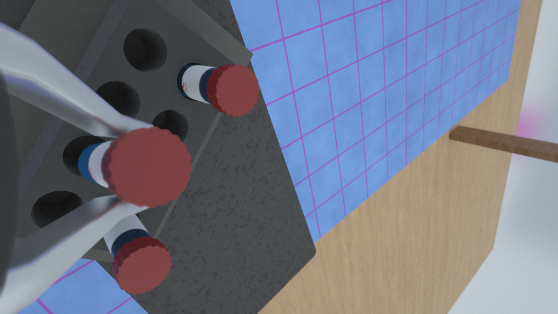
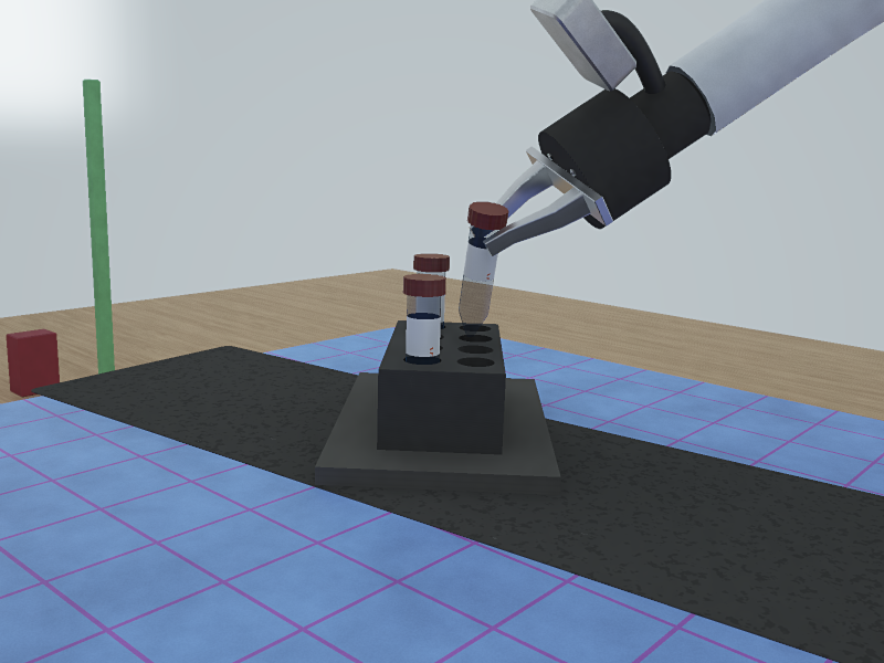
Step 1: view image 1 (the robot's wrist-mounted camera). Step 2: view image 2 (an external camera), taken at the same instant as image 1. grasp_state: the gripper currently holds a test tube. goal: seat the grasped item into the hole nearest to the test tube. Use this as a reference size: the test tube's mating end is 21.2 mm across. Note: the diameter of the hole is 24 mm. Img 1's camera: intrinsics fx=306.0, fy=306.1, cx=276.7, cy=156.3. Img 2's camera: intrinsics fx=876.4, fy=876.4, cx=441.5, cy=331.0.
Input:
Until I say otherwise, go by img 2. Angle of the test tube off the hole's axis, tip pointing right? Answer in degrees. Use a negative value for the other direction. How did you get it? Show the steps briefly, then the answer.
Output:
Tip at [469, 335]
50 mm back along its center line: [479, 271]
If it were straight, that would be at [472, 265]
The difference has a component of 7.2 px right
At about 1.45 px/mm, that's 7.2 / 1.45 = 5.0 mm
Its tail end leans asin(5.0 / 50) = 6° that way, so its tip points left
Answer: -6
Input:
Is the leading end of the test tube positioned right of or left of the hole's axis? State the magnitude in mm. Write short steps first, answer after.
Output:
Tip at [469, 335], hole at [475, 338]
Gap along the axis ≈ 1.3 mm
Pushed straight in, it lands at [469, 337]
Its miss has a component of 5.6 px left
Scale that way ≈ 1.42 px/mm
Offset = 5.6 / 1.42 = 3.9 mm
Answer: Left, 3.9 mm
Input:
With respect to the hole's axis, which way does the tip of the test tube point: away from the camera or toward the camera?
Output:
Away
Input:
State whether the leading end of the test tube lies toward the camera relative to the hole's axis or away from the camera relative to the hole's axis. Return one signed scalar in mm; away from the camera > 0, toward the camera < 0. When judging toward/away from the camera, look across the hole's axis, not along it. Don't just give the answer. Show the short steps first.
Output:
Img 2: tip at [469, 335], hole at [475, 338]
Img 1: tip at [94, 162], hole at [88, 156]
Let g be the gap along the axis, d the offset away from img 2's camera, and s the offset to the right in img 2
s ≈ -4.0 mm
In img 2 it looks 1.7 mm out along the axis: 0.98 g + 0.22 d = 1.7
In img 1 it looks 0.8 mm across the axis (right is positive): -0.8 d - 0.6 s = 0.8
Solving: g = 1.3 mm, d = 2.0 mm
Answer: 2.0
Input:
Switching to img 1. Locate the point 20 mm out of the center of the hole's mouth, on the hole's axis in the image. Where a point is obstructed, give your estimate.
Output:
[95, 167]
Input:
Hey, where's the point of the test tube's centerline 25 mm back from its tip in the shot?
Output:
[104, 163]
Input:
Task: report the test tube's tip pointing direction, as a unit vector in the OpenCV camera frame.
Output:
[-0.65, 0.00, 0.76]
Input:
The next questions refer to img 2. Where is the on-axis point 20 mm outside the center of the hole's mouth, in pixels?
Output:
[476, 310]
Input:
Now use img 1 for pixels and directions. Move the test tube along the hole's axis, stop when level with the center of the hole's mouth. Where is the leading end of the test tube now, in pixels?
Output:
[94, 162]
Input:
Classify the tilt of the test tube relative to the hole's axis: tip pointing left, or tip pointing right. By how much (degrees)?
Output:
Left, 4°
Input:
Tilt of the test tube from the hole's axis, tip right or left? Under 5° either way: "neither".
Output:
neither
